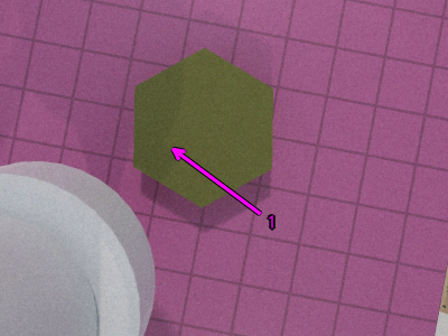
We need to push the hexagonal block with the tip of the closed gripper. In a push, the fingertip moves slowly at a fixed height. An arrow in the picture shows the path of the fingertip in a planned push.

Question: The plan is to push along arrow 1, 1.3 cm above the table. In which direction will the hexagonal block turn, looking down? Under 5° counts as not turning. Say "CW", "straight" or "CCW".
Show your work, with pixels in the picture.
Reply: The push goes from (259, 213) to (173, 149).
In the picture, it goes mostly left.
The center of mass is at (205, 126).
The push's line passes below the center of mass.
Pushing left, below the center of mass, turns it clockwise.
Answer: CW
